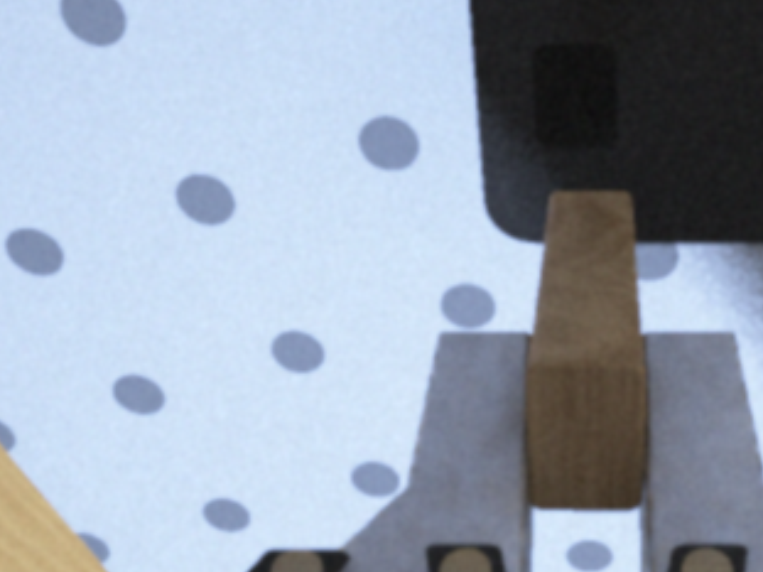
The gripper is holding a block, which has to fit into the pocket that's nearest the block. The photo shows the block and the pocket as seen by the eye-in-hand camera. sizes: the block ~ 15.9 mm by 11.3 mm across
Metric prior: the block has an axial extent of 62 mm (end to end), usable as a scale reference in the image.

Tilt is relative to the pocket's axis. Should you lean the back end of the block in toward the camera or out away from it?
away
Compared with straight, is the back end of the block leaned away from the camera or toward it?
Toward the camera
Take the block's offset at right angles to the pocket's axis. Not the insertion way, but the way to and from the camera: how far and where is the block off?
4.1 mm too far from the camera
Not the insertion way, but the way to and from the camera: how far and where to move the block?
4.1 mm closer to the camera
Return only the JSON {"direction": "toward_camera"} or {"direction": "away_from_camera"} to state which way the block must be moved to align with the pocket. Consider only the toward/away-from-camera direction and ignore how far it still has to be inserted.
{"direction": "toward_camera"}
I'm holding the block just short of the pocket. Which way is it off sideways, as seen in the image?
Right.
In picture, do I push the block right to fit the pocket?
No
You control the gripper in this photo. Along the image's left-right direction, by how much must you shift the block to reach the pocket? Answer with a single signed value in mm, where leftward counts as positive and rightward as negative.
+3.4 mm
